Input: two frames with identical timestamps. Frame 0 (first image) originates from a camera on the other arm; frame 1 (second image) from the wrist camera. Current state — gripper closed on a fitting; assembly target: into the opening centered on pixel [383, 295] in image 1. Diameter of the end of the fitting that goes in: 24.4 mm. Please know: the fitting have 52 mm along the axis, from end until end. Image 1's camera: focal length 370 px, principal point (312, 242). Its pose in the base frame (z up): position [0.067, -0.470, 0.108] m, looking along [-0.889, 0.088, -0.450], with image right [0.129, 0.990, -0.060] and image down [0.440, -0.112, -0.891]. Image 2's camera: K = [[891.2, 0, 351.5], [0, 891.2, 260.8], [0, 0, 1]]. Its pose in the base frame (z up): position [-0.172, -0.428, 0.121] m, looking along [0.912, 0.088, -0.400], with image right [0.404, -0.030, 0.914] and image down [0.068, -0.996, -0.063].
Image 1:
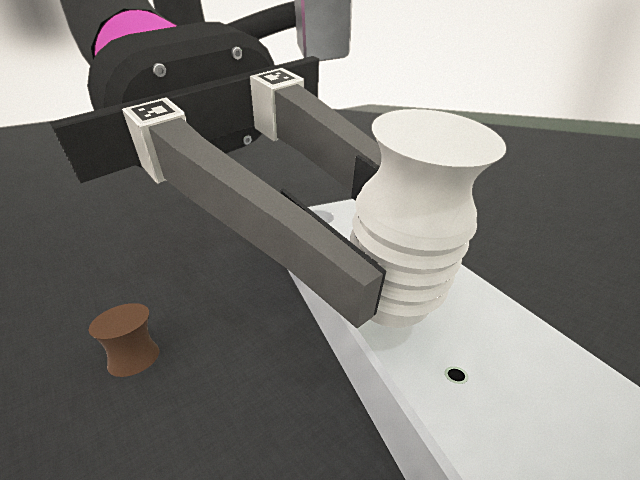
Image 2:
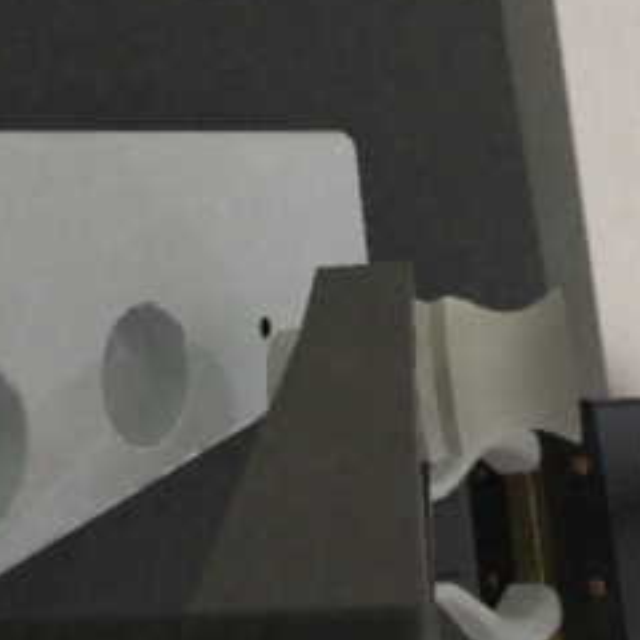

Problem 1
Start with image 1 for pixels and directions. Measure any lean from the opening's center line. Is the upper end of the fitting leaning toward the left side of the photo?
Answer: No
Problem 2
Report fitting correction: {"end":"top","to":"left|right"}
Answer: {"end":"top","to":"left"}
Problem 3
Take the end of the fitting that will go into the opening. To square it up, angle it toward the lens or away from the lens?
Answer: Toward the lens
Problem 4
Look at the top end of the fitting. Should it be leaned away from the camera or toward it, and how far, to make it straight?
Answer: Away from the camera, 12 degrees
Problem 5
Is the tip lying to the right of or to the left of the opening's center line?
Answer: Right
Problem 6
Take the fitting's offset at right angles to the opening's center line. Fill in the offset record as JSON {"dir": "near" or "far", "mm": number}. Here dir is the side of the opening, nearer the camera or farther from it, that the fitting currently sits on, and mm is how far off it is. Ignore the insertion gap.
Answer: {"dir": "near", "mm": 21.2}
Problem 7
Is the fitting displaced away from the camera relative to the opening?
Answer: No
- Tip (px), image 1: (390, 296)
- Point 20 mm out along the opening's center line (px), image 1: (385, 248)
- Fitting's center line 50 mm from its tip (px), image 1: (434, 144)
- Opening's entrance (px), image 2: (150, 375)
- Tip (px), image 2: (283, 395)
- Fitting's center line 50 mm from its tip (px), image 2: (554, 366)
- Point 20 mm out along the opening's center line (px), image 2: (250, 373)
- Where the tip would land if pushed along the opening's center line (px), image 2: (216, 395)
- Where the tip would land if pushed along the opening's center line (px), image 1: (388, 334)
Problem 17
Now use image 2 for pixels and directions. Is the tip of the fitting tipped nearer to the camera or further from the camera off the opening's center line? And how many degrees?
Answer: Nearer, 14°
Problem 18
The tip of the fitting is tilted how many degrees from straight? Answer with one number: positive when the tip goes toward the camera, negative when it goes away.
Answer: +14°
